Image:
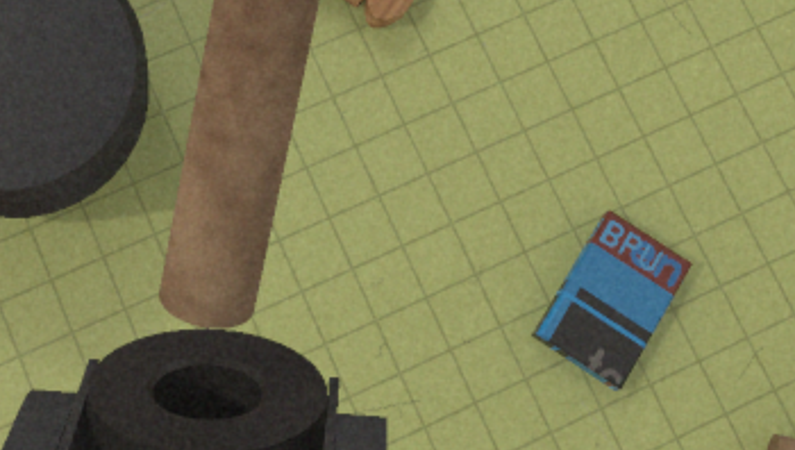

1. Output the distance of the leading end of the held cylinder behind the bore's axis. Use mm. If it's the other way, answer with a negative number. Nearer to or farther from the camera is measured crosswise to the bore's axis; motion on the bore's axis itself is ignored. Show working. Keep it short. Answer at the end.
Tip at (206, 300), bore at (207, 387)
Gap along the axis ≈ 8.7 mm
Pushed straight in, it lands at (203, 385)
Its miss has a component of 1.3 px away from the viewer
Scale that way ≈ 5.6 px/mm
Offset = 1.3 / 5.6 = 0.2 mm
So: 0.2
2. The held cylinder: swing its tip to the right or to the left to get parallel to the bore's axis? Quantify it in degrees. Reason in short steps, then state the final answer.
Tip at (206, 300)
20 mm back along its center line: (245, 105)
If it were straight, that would be at (214, 95)
The difference has a component of 31.1 px to the right
At about 11.38 px/mm, that's 31.1 / 11.38 = 2.7 mm
Its back end leans asin(2.7 / 20) = 8° that way, so its tip points to the left
So: Right, 8°
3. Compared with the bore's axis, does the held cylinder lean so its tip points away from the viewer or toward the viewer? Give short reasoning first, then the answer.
If it were straight, the held cylinder would be seen about 63° from end-on
It's seen about 58° from end-on
Its back end leans 63 - 58 = 5° toward the viewer, so its tip points away from the viewer
So: Away
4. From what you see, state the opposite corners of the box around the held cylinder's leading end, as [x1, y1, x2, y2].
[158, 274, 254, 328]
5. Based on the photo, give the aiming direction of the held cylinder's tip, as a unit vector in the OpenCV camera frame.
[-0.18, 0.92, 0.34]
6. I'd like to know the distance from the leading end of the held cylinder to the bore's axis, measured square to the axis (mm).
0.5 mm
